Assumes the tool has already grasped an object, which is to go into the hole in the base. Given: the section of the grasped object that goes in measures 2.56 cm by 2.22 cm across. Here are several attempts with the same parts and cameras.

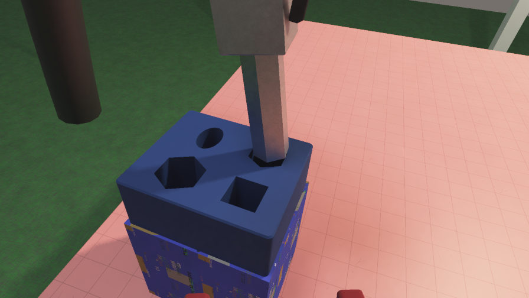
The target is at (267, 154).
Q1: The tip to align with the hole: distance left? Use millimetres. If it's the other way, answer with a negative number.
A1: 2.3

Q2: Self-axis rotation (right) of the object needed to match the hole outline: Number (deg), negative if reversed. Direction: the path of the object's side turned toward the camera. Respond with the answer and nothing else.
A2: -7

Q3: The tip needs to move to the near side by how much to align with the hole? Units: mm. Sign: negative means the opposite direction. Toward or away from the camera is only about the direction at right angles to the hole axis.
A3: 0.0

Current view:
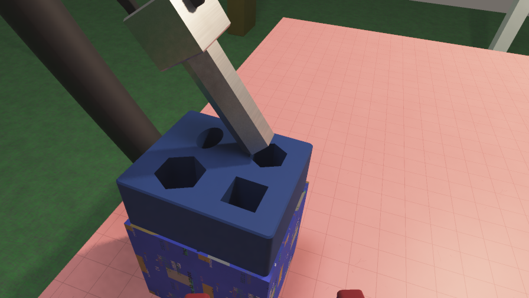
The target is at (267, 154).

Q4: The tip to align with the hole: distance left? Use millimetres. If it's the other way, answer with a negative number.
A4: -7.2

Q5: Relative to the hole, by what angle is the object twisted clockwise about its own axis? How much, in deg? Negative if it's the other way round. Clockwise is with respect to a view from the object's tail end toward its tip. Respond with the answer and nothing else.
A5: 0

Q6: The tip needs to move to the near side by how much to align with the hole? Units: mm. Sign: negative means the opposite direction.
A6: 4.8

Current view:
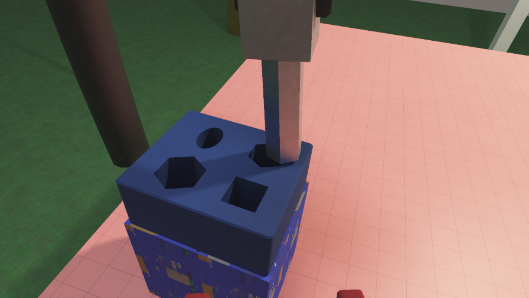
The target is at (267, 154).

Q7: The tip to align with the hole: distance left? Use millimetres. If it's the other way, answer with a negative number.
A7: 11.2

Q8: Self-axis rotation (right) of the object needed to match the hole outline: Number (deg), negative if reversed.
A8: -7

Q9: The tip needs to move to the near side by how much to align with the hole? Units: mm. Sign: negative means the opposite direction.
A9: 2.0

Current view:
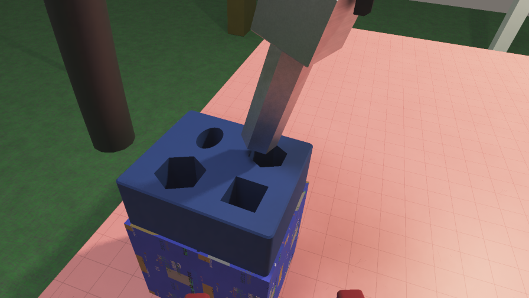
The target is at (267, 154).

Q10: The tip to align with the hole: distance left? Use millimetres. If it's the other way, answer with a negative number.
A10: -6.9

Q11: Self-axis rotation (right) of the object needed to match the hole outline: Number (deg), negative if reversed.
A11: 16

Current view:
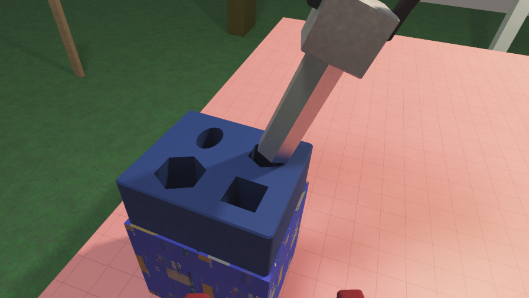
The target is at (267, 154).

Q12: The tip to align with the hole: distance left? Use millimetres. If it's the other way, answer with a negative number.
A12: 3.3

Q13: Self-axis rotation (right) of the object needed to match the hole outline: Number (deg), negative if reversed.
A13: -14

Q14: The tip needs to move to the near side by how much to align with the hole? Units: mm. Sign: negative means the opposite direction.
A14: -1.2

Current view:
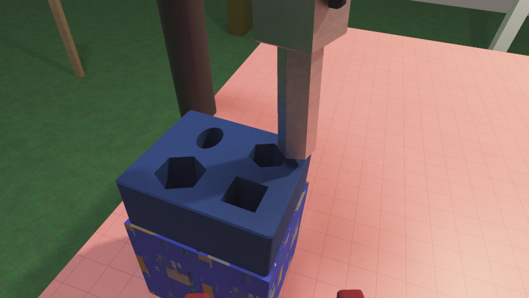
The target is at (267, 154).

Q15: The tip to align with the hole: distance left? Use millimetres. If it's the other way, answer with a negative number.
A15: 19.3

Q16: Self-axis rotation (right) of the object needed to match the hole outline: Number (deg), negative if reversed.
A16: 17

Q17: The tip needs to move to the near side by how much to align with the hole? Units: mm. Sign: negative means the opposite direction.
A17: -0.8

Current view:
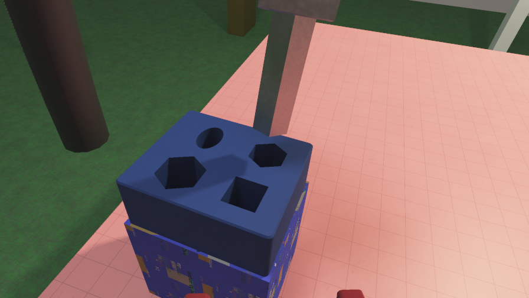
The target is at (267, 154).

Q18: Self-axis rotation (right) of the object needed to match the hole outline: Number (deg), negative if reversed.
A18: -17

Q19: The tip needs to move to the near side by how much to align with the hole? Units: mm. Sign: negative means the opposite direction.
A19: -0.7
